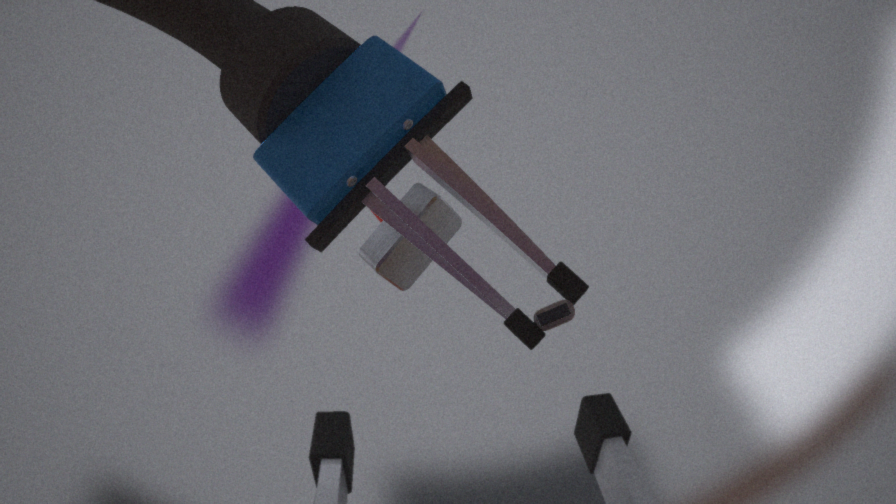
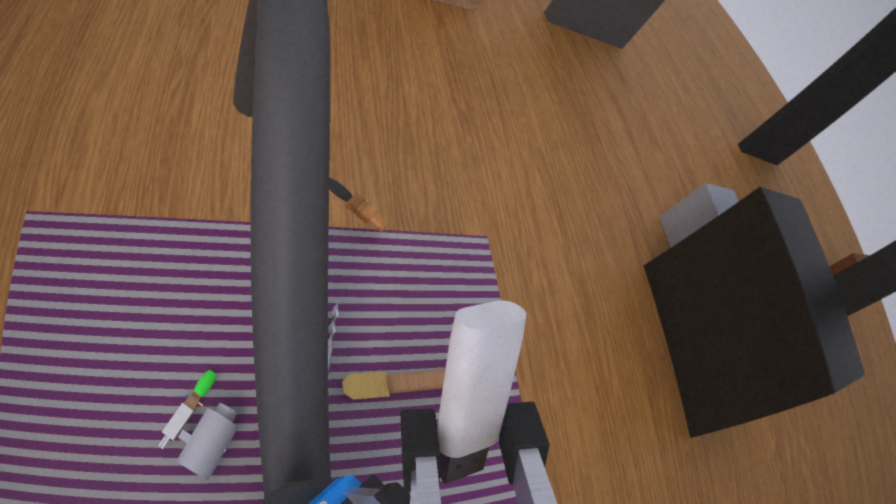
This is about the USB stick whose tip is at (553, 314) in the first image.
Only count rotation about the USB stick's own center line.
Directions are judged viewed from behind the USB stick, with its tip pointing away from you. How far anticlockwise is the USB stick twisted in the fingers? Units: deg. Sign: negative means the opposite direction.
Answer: 25
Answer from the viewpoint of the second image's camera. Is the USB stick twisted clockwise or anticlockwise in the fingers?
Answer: anticlockwise
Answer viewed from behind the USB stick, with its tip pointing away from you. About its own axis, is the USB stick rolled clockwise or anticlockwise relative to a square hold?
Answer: anticlockwise
